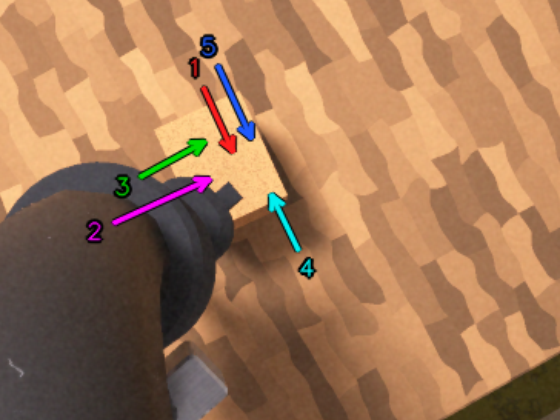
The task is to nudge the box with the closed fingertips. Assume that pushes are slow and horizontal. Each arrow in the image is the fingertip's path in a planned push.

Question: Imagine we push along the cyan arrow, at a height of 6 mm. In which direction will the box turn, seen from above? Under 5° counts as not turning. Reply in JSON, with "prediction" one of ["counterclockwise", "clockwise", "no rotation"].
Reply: {"prediction": "counterclockwise"}
